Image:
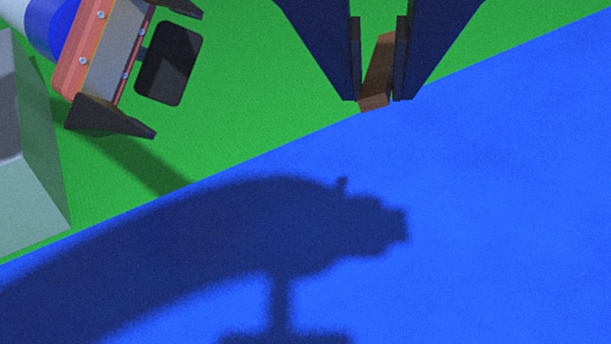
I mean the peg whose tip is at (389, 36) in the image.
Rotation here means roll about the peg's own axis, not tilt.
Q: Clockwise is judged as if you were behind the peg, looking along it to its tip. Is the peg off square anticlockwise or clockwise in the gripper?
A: anticlockwise
